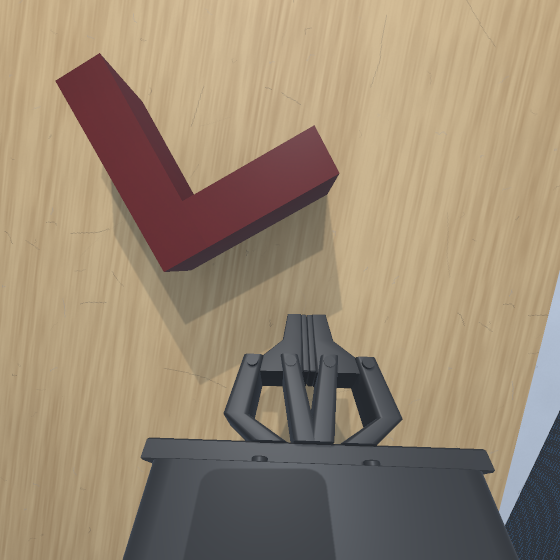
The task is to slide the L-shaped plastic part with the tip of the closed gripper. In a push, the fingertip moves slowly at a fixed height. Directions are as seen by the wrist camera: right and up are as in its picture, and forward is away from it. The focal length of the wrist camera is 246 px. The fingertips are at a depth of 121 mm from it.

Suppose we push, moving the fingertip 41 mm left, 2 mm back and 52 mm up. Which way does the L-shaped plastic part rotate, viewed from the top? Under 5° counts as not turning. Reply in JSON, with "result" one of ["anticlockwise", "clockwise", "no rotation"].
{"result": "no rotation"}
